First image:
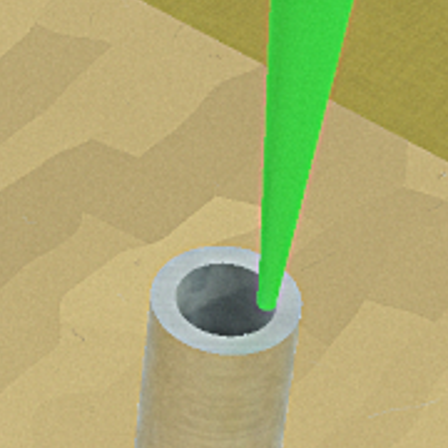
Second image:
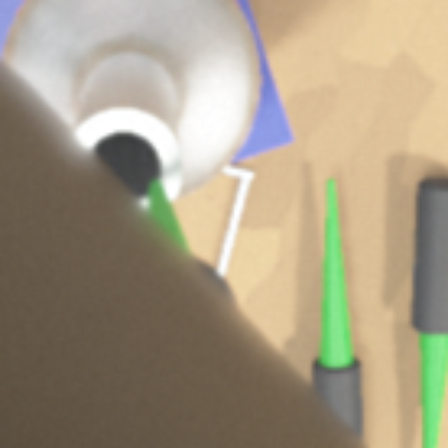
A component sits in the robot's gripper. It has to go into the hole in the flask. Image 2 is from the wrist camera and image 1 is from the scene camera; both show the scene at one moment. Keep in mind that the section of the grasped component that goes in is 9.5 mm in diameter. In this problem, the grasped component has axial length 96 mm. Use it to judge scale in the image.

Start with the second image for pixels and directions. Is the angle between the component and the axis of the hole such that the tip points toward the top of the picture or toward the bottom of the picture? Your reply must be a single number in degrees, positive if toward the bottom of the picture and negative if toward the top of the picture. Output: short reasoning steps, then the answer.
Tip at (158, 187)
10 mm back along its center line: (159, 205)
If it were straight, that would be at (158, 205)
The difference has a component of 0.6 px toward the bottom of the picture
At about 7.61 px/mm, that's 0.6 / 7.61 = 0.1 mm
Its tail end leans asin(0.1 / 10) = 1° that way, so its tip points toward the top of the picture
=> -1
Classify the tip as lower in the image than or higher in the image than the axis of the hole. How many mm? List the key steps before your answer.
Tip at (158, 187), hole at (123, 168)
Gap along the axis ≈ 3.0 mm
Pushed straight in, it lands at (157, 182)
Its miss has a component of 13.7 px toward the bottom of the picture
Scale that way ≈ 7.18 px/mm
Offset = 13.7 / 7.18 = 1.9 mm
=> Lower, 1.9 mm
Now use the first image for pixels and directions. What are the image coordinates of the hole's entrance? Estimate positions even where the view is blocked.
(226, 299)
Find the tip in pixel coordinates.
(266, 303)
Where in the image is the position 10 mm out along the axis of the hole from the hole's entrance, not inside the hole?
(234, 231)
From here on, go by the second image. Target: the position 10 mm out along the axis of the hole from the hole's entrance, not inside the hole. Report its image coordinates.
(122, 185)
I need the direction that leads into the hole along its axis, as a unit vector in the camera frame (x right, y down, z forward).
[0.00, -0.31, 0.95]
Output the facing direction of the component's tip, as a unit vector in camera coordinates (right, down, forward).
[-0.01, -0.32, 0.95]
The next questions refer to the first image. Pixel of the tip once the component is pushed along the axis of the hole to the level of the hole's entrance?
(264, 323)
